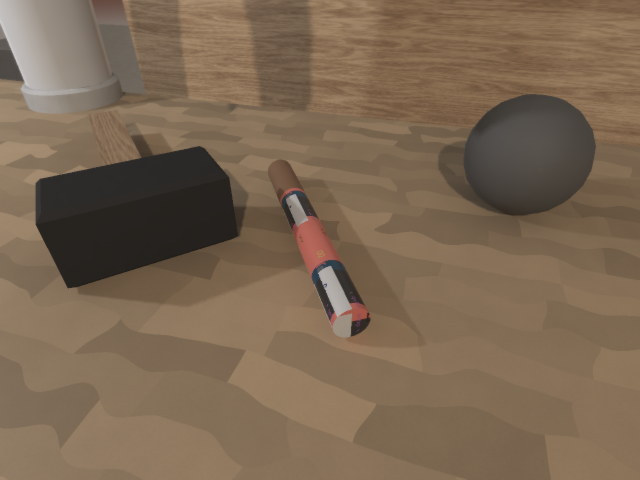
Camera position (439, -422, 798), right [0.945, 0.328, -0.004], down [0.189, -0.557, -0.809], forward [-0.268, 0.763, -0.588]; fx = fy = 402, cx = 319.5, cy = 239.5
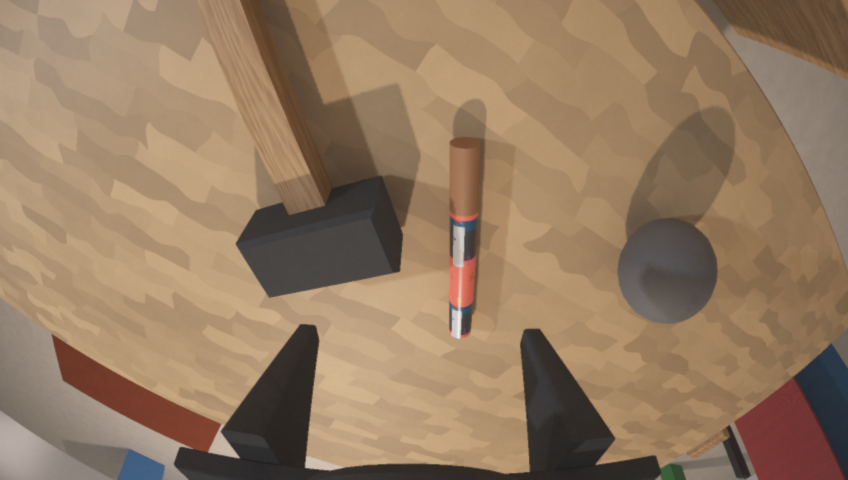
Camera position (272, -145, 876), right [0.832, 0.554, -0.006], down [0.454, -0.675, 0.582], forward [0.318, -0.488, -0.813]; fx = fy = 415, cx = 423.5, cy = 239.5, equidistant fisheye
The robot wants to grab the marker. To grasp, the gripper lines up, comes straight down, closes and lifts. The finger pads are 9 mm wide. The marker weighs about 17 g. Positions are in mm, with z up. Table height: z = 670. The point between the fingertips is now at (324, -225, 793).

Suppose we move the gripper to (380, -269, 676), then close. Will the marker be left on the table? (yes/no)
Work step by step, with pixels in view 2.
Open fingertips: (409, 264) and (509, 266)
Their height above the table: 6 mm
Way in: clear.
The fingers overlap it by 10 mm from their tips.
Width at the pads: 15 mm
Once gripped, the pads press on it head-on.
Weight: about 17 g
Center of mass: (462, 251), 13 mm horizontally from the middle of where it's gripped
The pads can hold that.
Answer: no

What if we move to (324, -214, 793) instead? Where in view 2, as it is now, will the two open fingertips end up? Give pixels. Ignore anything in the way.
(332, 312) and (547, 315)

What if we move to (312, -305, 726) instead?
(266, 310) and (379, 315)

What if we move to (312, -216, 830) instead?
(257, 407) and (534, 416)

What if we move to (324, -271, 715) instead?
(312, 266) and (434, 269)

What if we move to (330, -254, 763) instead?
(317, 321) and (472, 326)

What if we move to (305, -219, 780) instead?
(281, 265) and (483, 270)

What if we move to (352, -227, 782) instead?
(395, 341) and (568, 340)

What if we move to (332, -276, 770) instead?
(299, 361) and (445, 367)
